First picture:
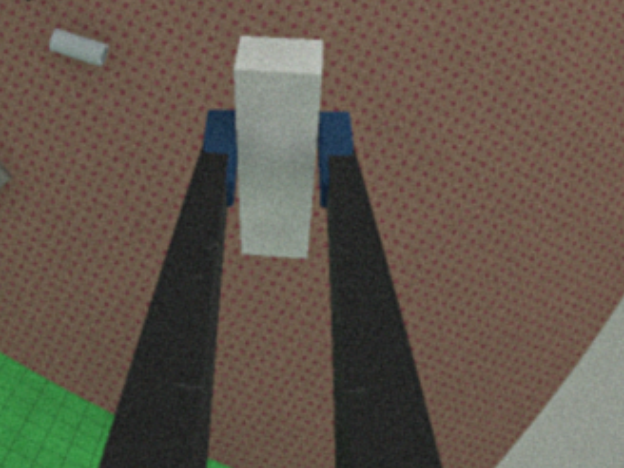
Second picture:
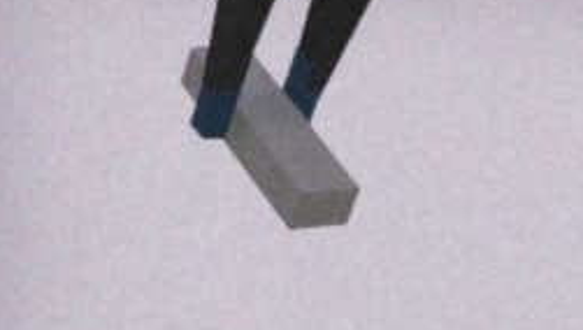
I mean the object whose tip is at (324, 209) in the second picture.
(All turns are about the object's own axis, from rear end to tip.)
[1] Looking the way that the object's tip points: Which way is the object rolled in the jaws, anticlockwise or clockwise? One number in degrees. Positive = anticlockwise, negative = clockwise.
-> -4
